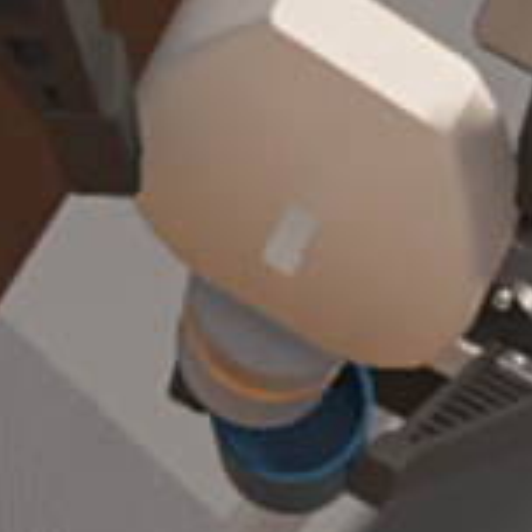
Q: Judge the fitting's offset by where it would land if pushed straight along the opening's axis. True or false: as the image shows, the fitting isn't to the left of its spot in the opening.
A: False
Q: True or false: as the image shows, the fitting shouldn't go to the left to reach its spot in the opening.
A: True
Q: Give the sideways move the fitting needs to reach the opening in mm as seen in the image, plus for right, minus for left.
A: +6 mm
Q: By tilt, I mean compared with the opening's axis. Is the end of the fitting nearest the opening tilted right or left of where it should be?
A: left
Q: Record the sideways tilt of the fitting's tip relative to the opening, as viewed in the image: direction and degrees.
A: Left, 12°
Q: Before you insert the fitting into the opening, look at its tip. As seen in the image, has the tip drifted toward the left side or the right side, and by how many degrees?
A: The left side, 12 degrees
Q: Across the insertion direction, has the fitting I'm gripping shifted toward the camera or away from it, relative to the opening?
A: It has shifted away from the camera.
